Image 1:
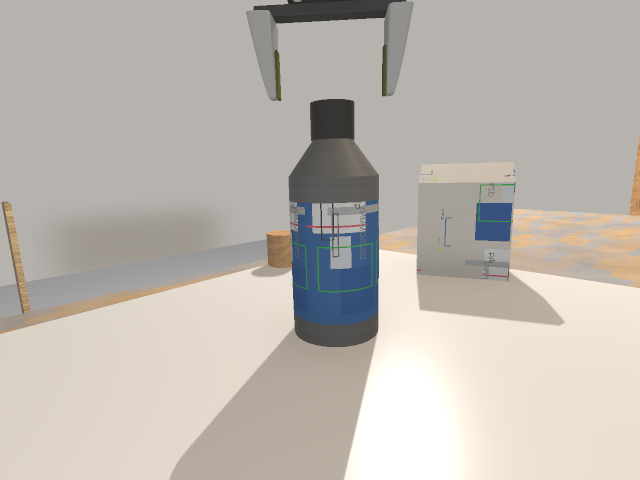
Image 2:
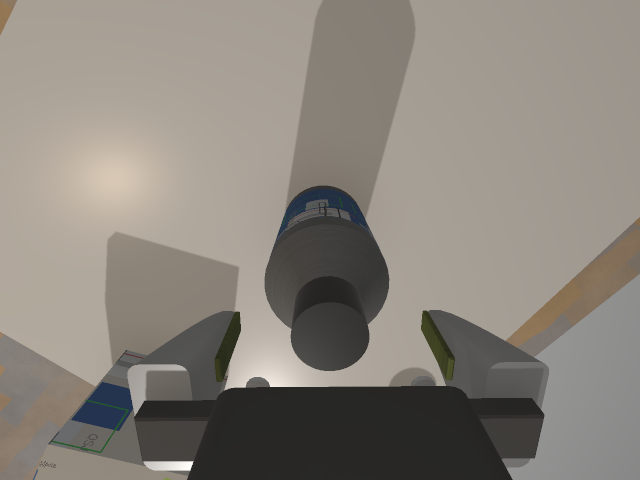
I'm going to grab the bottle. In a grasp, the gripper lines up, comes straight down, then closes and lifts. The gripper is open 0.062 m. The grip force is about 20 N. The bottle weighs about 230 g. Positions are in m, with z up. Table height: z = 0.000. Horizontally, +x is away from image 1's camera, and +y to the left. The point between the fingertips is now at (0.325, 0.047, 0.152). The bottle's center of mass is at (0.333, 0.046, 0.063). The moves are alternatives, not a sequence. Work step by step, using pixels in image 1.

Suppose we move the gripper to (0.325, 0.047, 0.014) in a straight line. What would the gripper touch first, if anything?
Path of the gripper's tip: (331, 97) to (335, 312)
Height above the table: 0.152 m to 0.014 m
After 0.048 m, the body of the gripper hits the bottle at (350, 101).
Answer: The bottle

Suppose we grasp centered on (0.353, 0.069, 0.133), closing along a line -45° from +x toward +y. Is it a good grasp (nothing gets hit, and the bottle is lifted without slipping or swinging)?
Open fingertips: (262, 133) and (329, 137)
Their height above the table: 0.133 m
Way in: clear.
Between the pads: nothing. They close 0.013 m to the side of it.
Answer: No

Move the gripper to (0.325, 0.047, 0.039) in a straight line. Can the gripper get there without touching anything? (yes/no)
Path of the gripper's tip: (331, 97) to (334, 277)
Height above the table: 0.152 m to 0.039 m
After 0.048 m, the body of the gripper hits the bottle at (350, 101).
Answer: no

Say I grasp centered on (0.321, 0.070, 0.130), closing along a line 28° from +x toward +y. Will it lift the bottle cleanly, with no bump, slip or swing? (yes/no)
Open fingertips: (274, 140) and (317, 131)
Their height above the table: 0.130 m
Way in: clear.
Between the pads: nothing. They close 0.010 m to the side of it.
Answer: no
